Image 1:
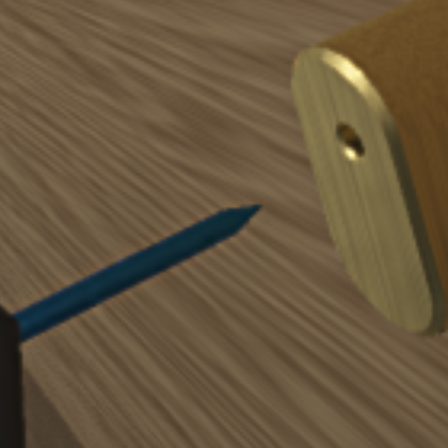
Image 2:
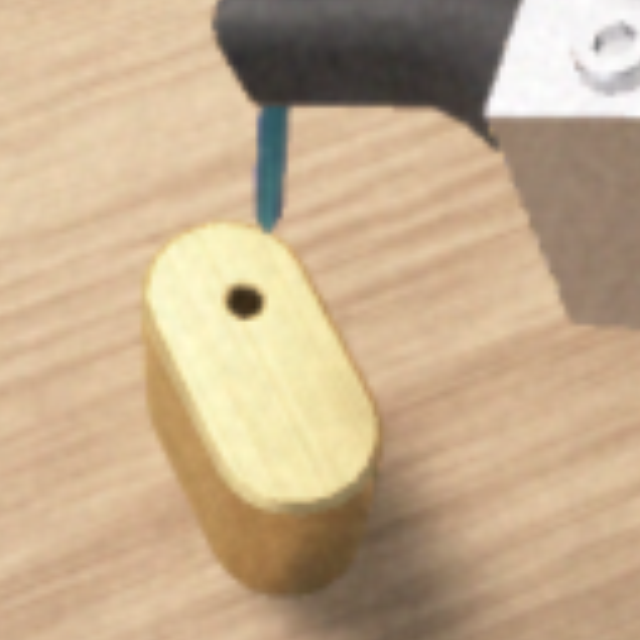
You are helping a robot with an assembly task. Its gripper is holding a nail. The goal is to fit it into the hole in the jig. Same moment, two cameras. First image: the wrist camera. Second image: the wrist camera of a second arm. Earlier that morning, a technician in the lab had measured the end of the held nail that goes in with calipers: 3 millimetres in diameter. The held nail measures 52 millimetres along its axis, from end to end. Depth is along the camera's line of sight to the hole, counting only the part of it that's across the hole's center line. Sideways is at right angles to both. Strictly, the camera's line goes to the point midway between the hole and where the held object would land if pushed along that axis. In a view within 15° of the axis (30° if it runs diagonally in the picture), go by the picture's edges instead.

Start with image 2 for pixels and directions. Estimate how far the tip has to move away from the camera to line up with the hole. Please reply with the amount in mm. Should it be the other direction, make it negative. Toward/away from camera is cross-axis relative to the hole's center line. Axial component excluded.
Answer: +0.4
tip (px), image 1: (260, 206)
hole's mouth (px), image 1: (350, 141)
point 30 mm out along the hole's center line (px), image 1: (142, 244)
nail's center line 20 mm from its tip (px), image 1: (113, 280)
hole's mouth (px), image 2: (245, 300)
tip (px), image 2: (266, 234)
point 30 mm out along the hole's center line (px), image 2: (251, 147)
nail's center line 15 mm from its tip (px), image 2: (272, 152)
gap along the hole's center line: 15.0 mm
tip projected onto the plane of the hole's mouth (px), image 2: (262, 305)
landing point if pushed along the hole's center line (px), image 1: (361, 155)
